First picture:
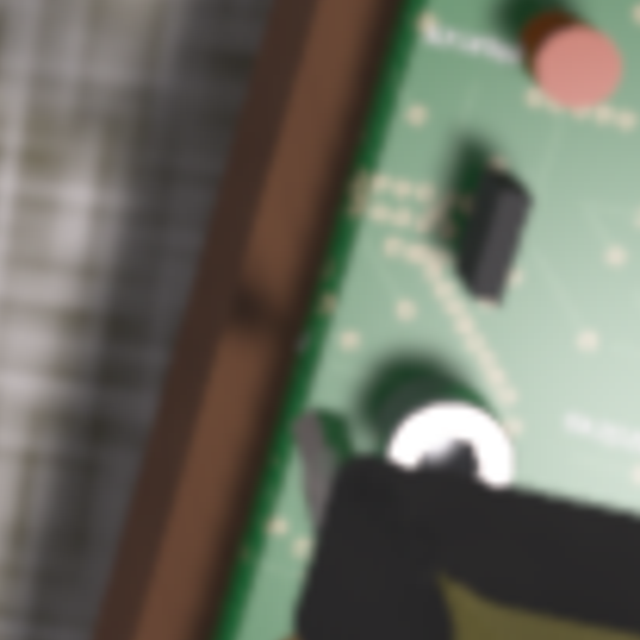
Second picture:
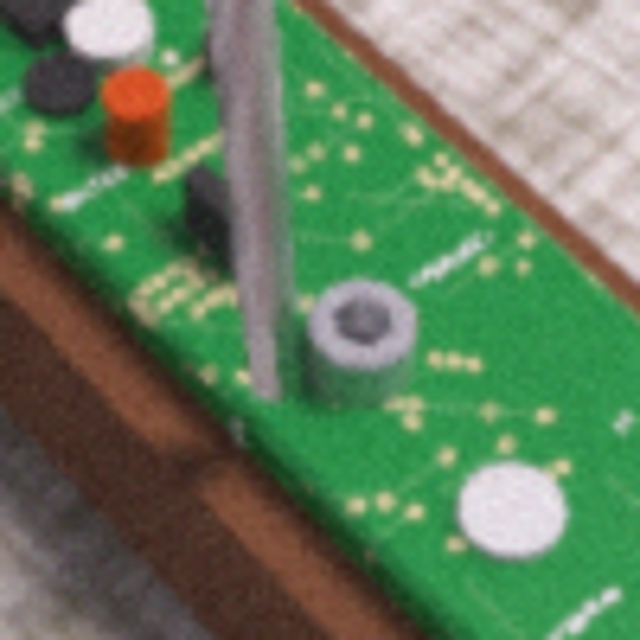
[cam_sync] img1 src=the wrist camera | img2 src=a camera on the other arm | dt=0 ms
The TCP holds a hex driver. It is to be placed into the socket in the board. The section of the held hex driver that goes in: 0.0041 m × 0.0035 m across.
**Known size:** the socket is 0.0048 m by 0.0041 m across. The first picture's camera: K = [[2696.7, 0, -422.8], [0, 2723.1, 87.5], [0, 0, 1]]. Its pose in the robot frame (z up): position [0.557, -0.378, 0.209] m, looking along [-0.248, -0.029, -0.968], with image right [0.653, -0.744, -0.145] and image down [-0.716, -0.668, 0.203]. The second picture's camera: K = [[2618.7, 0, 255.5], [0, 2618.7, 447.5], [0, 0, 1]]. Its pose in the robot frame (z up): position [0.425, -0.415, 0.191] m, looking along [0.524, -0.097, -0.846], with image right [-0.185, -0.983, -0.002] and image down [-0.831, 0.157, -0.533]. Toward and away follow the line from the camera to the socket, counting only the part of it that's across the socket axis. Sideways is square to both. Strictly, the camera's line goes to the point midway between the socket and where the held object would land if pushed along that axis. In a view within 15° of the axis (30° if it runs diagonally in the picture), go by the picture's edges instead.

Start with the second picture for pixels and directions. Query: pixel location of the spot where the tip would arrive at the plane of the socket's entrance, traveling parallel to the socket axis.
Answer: (274, 383)

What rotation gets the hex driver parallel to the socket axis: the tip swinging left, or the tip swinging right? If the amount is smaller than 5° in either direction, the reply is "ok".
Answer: ok

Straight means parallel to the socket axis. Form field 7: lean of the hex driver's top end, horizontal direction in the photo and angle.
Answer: Left, 3°

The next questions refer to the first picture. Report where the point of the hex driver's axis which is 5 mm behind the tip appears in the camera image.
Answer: (328, 455)

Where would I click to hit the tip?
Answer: (322, 432)

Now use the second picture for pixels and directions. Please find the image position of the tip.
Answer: (274, 381)

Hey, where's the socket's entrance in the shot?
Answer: (362, 320)

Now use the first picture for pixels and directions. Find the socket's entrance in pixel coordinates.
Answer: (450, 462)

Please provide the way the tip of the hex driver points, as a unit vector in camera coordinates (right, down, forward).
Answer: [0.19, -0.17, 0.97]

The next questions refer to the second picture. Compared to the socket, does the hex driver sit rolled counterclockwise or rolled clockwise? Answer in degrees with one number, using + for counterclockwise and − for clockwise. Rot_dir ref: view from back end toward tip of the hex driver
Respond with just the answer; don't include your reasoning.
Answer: 0

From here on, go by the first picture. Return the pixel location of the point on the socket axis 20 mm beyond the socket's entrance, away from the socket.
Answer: (507, 577)

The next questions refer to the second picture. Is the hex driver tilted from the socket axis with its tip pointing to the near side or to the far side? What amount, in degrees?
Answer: Far side, 1°

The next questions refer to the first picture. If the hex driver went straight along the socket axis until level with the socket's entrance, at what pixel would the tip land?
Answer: (321, 431)

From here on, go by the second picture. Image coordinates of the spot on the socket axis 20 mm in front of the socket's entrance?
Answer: (372, 150)

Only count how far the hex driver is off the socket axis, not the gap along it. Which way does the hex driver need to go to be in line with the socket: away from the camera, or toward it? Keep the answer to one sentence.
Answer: It needs to go away from the camera.

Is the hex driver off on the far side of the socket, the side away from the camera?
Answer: No

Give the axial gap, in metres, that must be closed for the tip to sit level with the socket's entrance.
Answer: 0.0002 m
